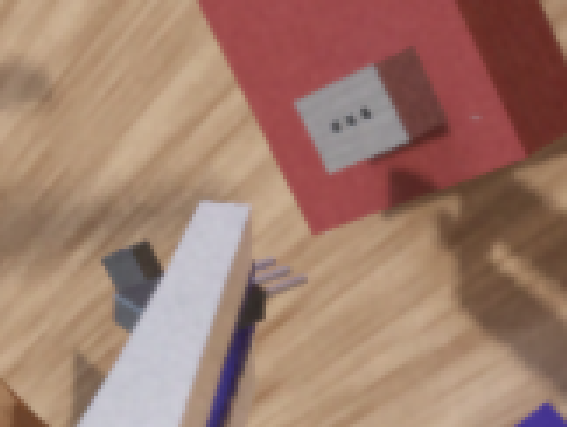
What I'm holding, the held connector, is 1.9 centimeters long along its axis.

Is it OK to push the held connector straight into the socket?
No. Tilt the held connector's tail end 7° toward the bottom of the picture, pivoting on its tip. Turn it 35° counterclockwise, as seen from its tail end. Shift the held connector 11 mm toward the top of the picture and 8 mm to the near side. Then push it straight in.
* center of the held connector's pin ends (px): (289, 269)
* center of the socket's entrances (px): (350, 120)
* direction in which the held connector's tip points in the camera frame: [0.63, -0.31, 0.72]
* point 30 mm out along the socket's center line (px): (135, 224)
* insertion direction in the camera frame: [0.56, -0.41, 0.72]
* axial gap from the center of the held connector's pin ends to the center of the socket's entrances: 11 mm
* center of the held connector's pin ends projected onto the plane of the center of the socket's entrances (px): (354, 232)
